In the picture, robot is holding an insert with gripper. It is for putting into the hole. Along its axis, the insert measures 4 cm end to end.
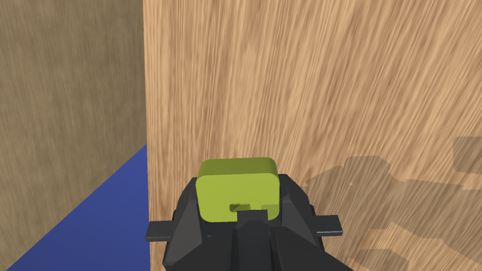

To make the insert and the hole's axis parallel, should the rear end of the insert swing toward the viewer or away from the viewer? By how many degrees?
away, 5.6 degrees

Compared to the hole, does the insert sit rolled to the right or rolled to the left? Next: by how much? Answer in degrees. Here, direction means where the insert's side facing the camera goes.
0.0 degrees

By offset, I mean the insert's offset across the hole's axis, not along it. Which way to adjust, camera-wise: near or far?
Far.

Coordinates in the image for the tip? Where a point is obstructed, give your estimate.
x=252, y=211

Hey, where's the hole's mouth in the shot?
x=240, y=208

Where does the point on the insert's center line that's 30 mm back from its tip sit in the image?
x=254, y=259

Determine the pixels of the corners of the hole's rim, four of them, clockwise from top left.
x=229, y=204, x=250, y=203, x=250, y=212, x=230, y=212

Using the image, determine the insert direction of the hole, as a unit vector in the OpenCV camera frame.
[0.01, -0.43, 0.90]

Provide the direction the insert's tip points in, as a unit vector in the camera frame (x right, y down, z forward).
[0.00, -0.34, 0.94]

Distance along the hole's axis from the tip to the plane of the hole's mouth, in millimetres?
7 mm

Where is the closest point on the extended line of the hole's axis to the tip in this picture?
x=239, y=218

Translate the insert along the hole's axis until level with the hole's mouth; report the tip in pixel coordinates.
x=251, y=201
